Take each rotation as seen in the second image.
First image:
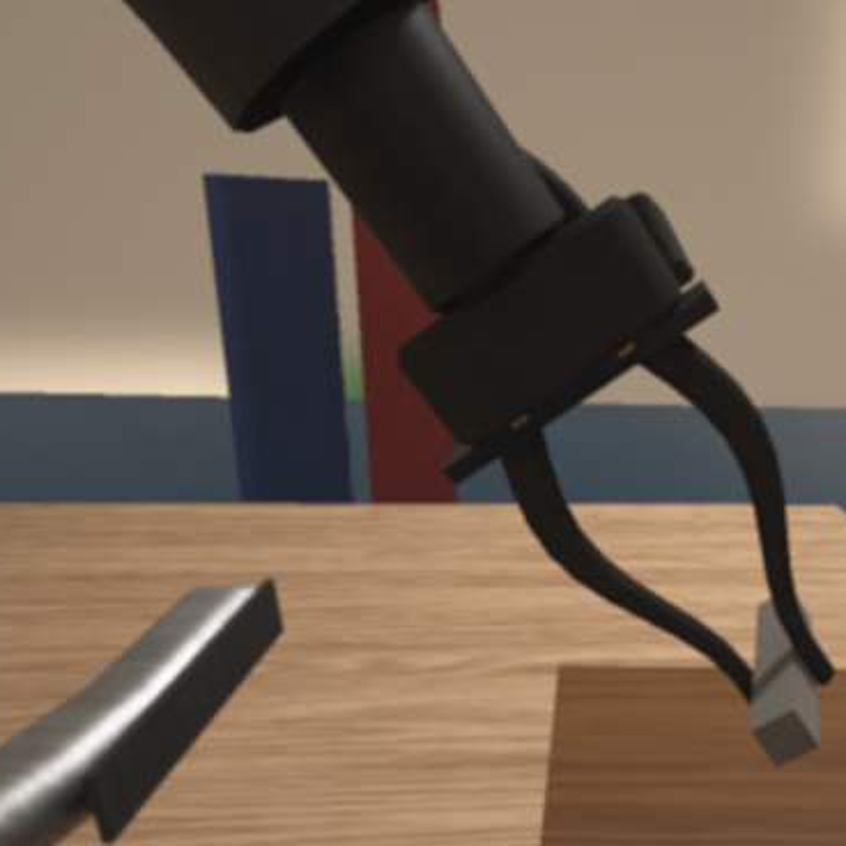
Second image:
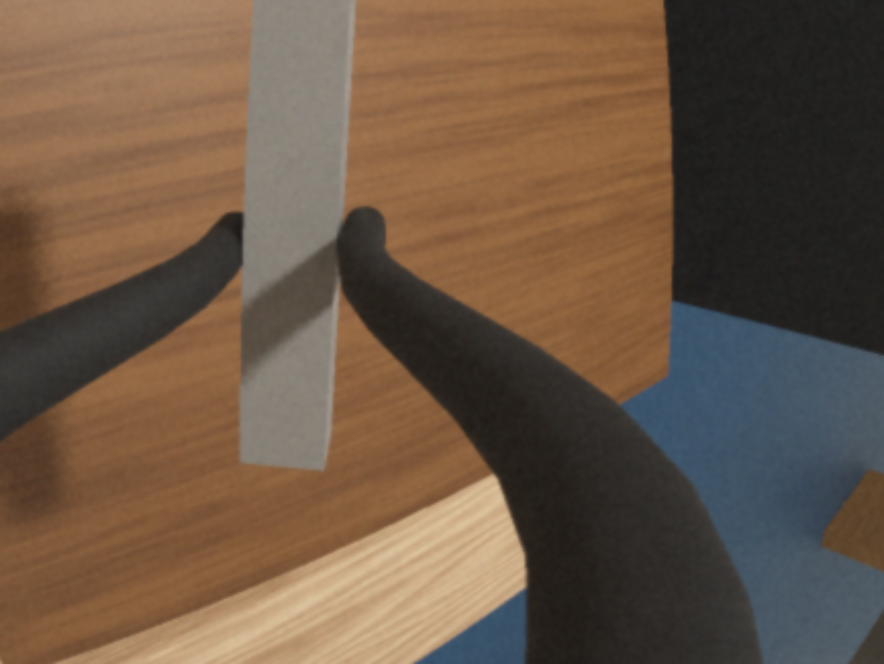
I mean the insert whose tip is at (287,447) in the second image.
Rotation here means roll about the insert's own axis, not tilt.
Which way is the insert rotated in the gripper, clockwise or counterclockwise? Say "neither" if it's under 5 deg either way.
neither
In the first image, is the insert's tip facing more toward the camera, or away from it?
Toward
